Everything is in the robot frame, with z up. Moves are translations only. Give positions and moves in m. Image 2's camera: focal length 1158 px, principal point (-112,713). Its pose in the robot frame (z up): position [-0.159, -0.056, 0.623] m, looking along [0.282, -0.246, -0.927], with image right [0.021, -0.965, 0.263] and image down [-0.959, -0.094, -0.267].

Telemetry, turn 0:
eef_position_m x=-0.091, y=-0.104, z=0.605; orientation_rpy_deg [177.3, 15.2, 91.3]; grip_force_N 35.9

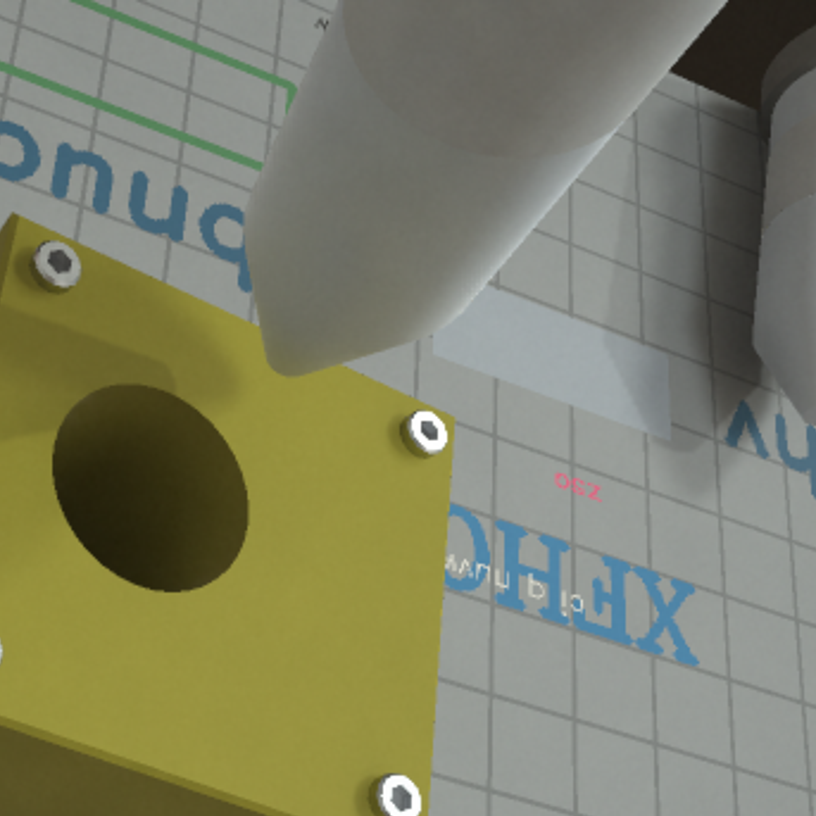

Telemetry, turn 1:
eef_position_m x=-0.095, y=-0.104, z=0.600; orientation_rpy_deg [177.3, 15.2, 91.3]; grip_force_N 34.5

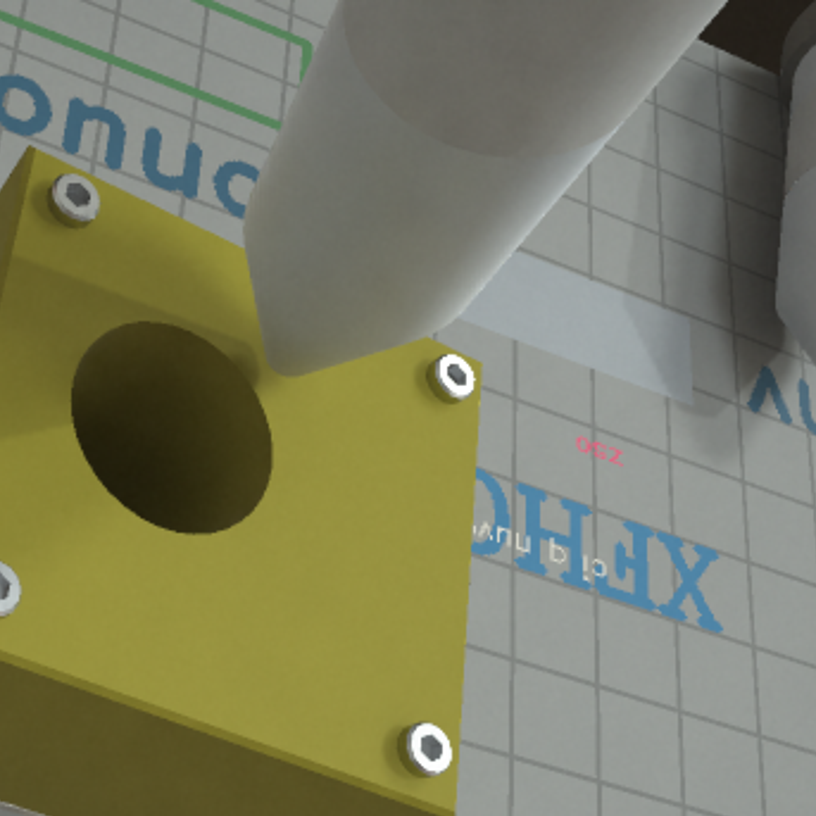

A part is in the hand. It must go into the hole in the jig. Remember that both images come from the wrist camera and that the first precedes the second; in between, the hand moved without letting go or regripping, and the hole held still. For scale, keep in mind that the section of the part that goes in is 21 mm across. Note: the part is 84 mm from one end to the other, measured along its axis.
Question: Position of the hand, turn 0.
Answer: x=-0.091, y=-0.104, z=0.605
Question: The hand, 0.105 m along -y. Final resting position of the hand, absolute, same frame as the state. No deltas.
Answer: x=-0.095, y=-0.209, z=0.600
